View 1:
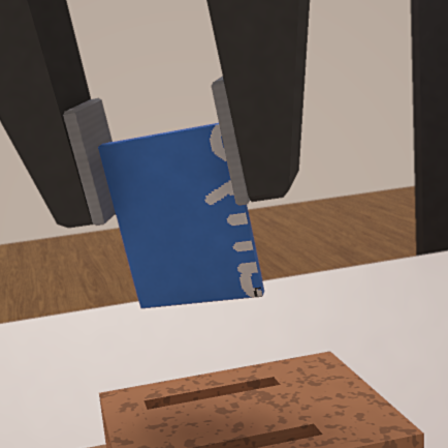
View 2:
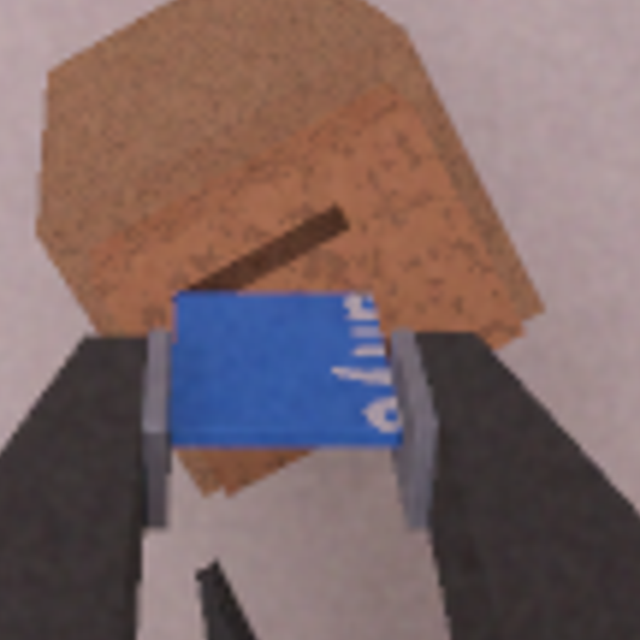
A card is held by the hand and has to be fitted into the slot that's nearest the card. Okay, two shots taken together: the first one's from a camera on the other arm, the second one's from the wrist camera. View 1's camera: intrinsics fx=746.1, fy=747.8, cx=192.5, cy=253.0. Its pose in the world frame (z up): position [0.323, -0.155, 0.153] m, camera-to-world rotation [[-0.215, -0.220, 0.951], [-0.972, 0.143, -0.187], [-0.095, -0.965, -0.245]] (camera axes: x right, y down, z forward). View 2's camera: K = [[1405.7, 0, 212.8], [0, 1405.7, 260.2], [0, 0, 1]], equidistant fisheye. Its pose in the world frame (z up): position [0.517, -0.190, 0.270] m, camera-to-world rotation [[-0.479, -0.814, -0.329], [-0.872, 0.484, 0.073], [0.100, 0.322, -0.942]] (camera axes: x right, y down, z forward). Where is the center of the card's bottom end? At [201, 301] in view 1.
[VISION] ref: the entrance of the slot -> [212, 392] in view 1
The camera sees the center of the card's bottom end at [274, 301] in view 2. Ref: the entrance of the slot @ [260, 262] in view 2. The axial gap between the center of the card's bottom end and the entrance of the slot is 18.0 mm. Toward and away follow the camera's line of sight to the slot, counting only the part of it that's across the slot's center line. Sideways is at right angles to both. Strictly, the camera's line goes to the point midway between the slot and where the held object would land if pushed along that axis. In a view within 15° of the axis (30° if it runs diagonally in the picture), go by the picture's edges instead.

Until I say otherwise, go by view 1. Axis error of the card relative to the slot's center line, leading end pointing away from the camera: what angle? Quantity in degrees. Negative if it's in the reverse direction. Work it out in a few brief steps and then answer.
If it were straight, the card would be seen about 72° from end-on
It's seen about 68° from end-on
Its back end leans 72 - 68 = 4° toward the camera, so its leading end points away from the camera
Final answer: 4
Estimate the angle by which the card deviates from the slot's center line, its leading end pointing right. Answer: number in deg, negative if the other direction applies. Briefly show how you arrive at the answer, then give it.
Leading end at [201, 301]
30 mm back along its center line: [164, 144]
If it were straight, that would be at [186, 139]
The difference has a component of 21.4 px left
At about 5.69 px/mm, that's 21.4 / 5.69 = 3.8 mm
Its back end leans asin(3.8 / 30) = 7° that way, so its leading end points right
Final answer: 7
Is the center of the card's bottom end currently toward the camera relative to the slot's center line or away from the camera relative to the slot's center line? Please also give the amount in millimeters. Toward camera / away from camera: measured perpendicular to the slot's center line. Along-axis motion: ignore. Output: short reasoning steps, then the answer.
View 1: leading end at [201, 301], slot at [212, 392]
View 2: leading end at [274, 301], slot at [260, 262]
Let g be the gap along the axis, d the offset away from view 1's camera, and s the offset to the right in view 1
s ≈ -0.4 mm
In view 1 it looks 16.9 mm out along the axis: 0.91 g + 0.42 d = 16.9
In view 2 it looks 5.0 mm out along the axis: 0.35 g - 0.93 d + 0.07 s = 5.0
Solving: g = 17.9 mm, d = 1.3 mm
Final answer: away, 1.3 mm
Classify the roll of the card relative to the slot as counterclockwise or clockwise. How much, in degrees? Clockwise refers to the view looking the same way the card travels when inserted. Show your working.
Across its leading end, its midline runs from [142, 307] to [264, 294]
Matched to the slot, that would run from [139, 319] to [261, 283]
So it's rolled about 29° clockwise
Final answer: clockwise, 29°
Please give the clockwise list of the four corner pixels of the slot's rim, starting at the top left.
[143, 400], [273, 376], [280, 384], [147, 409]
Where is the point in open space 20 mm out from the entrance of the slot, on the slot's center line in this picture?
[202, 292]
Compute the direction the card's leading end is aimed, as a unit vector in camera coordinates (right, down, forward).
[0.22, 0.93, 0.31]
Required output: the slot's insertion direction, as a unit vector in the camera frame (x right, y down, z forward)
[0.10, 0.96, 0.25]
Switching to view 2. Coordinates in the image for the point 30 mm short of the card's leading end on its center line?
[285, 429]
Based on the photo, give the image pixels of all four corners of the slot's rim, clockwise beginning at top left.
[169, 297], [338, 203], [351, 228], [184, 321]
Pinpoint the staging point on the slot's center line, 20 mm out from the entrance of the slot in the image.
[282, 315]
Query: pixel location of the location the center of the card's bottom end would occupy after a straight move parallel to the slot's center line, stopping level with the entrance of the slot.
[255, 254]
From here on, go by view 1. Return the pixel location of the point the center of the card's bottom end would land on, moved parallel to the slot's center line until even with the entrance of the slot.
[210, 389]
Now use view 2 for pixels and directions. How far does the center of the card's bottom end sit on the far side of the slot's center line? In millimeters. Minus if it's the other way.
-1.4
